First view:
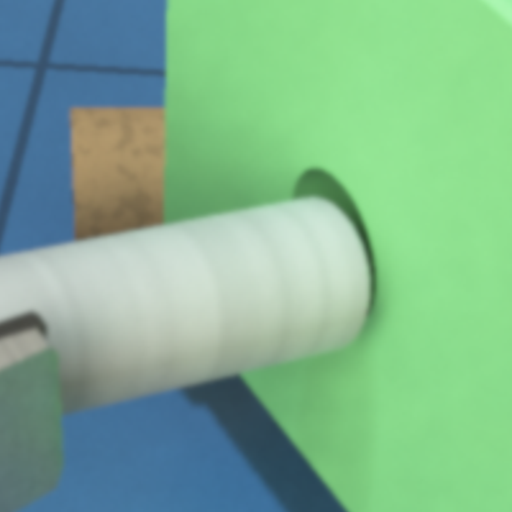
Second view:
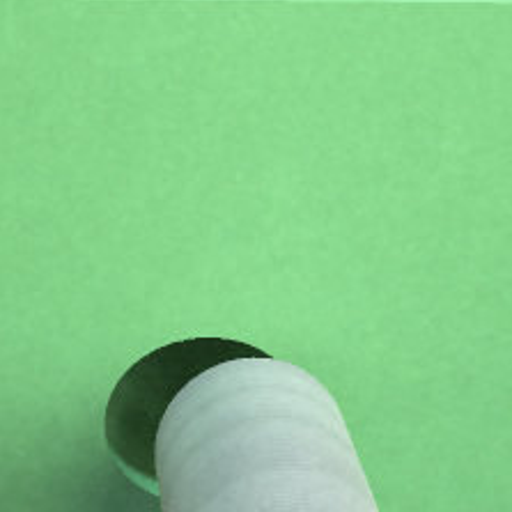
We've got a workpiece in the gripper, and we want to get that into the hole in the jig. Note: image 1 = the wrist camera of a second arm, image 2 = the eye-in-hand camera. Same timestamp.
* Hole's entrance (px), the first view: (332, 245)
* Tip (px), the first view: (326, 273)
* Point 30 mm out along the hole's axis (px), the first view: (59, 338)
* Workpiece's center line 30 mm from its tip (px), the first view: (58, 331)
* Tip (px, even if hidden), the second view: (249, 444)
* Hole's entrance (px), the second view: (204, 422)
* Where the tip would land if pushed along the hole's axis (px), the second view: (247, 421)
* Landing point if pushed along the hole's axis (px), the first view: (350, 265)
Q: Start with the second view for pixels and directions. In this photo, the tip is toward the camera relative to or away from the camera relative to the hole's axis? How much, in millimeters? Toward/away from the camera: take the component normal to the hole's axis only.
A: Away, 0.4 mm
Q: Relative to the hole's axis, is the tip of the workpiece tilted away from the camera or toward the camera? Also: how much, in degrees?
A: Away, 10.5 deg
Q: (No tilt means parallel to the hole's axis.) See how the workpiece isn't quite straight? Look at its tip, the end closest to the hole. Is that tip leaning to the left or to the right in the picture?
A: Left
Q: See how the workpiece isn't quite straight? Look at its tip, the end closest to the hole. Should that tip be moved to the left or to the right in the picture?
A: Right
